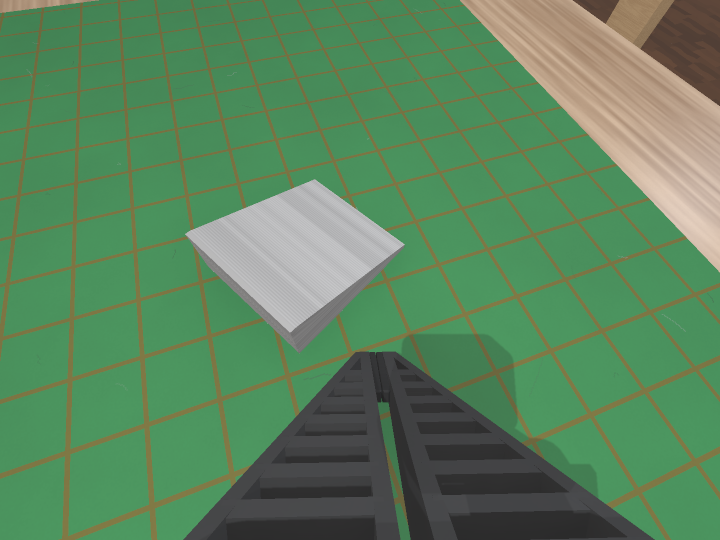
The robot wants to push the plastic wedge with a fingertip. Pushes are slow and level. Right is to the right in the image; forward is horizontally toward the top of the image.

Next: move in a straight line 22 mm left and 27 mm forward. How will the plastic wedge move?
It slides along with almost no turn.

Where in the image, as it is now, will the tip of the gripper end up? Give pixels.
(319, 290)

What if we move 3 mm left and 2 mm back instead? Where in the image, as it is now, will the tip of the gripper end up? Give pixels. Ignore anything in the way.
(367, 362)

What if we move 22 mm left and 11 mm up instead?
(314, 347)
